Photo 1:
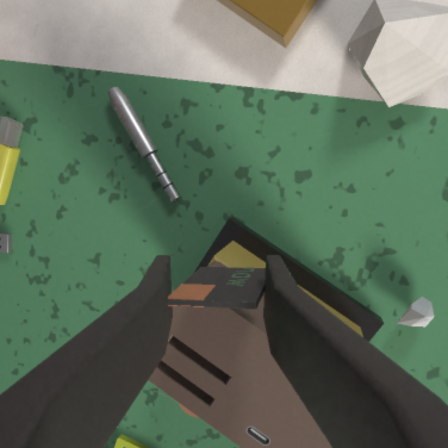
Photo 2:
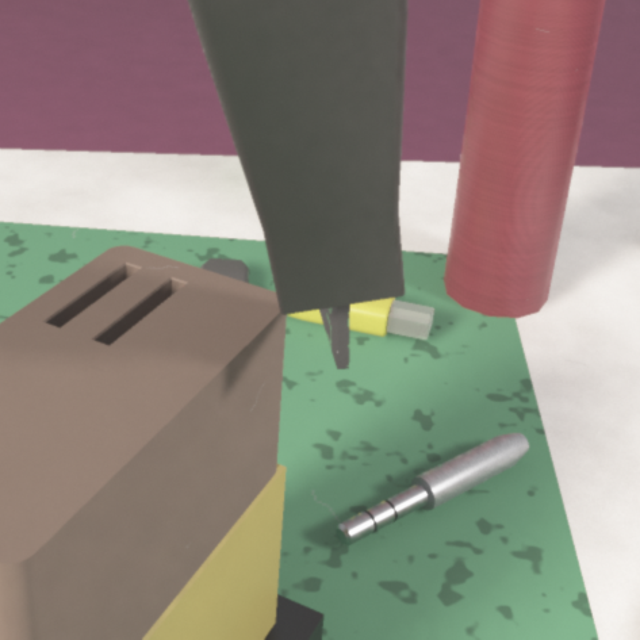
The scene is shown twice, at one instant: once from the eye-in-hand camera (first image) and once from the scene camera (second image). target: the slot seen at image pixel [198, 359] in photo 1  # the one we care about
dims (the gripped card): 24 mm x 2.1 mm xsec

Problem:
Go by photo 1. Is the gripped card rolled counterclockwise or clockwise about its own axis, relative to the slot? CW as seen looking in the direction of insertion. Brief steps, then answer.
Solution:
Across its leading end, its midline runs from [201, 269] to [272, 271]
Matched to the slot, that would run from [206, 249] to [266, 291]
So it's rolled about 35° counterclockwise
Answer: Counterclockwise
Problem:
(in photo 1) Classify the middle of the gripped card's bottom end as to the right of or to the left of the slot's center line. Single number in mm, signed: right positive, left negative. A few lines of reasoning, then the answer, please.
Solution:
Leading end at [236, 270], slot at [198, 359]
Gap along the axis ≈ 3.6 mm
Pushed straight in, it lands at [238, 268]
Its miss has a component of 39.2 px right
Scale that way ≈ 2.83 px/mm
Offset = 39.2 / 2.83 = 13.9 mm
Answer: 13.9
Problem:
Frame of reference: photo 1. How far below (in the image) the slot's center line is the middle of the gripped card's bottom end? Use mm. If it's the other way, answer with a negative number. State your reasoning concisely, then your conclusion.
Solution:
Leading end at [236, 270], slot at [198, 359]
Gap along the axis ≈ 3.6 mm
Pushed straight in, it lands at [238, 268]
Its miss has a component of 94.1 px toward the top of the picture
Scale that way ≈ 2.77 px/mm
Offset = 94.1 / 2.77 = 34.0 mm
Answer: -34.0
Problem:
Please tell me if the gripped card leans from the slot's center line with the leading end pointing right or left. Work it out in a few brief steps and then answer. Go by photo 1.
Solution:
Leading end at [236, 270]
30 mm back along its center line: [212, 301]
If it were straight, that would be at [216, 294]
The difference has a component of 4.8 px left
At about 3.73 px/mm, that's 4.8 / 3.73 = 1.3 mm
Its rear end leans asin(1.3 / 30) = 2° that way, so its leading end points right
Answer: Right
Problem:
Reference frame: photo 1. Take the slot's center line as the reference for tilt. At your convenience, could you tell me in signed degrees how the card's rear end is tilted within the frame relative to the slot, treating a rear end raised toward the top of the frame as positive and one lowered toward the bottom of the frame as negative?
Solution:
-4°
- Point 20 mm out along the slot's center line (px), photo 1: [182, 385]
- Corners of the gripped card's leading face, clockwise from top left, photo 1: [201, 266], [272, 268], [272, 274], [201, 272]
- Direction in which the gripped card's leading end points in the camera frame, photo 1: [0.25, -0.23, 0.94]
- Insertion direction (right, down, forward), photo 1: [0.21, -0.17, 0.96]
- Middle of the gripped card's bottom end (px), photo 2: [331, 333]
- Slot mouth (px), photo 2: [142, 309]
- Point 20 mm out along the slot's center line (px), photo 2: [140, 215]
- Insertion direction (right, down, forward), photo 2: [-0.07, 0.88, 0.47]
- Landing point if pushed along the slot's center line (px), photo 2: [330, 349]
